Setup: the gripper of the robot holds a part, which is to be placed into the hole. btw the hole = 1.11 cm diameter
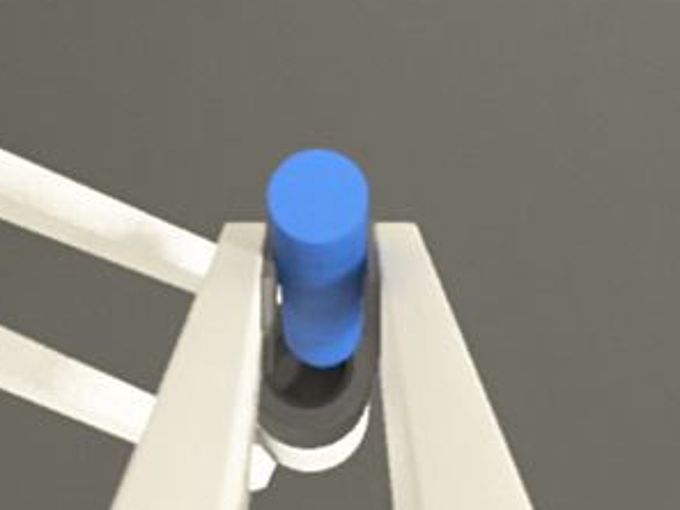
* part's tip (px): (322, 327)
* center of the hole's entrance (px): (307, 361)
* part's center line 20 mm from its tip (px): (320, 279)
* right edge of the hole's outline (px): (346, 360)
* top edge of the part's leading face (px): (321, 290)
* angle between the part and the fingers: 40°
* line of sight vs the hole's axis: 15°
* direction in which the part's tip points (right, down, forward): [0.05, 0.50, 0.86]

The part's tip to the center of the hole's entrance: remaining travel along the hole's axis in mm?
Unclear when looking along the axis: about 1 to 21 mm. A side view would settle it.
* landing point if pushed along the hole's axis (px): (322, 356)
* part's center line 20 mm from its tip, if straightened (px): (322, 279)
